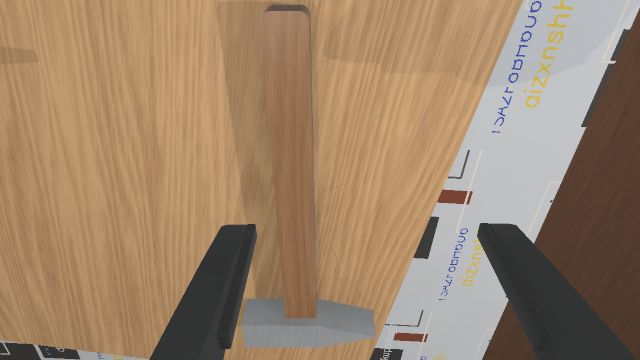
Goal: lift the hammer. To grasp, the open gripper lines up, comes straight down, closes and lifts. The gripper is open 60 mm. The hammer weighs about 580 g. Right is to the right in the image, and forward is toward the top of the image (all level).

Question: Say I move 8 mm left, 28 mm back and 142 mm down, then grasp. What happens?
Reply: A finger hits the hammer on the way in.
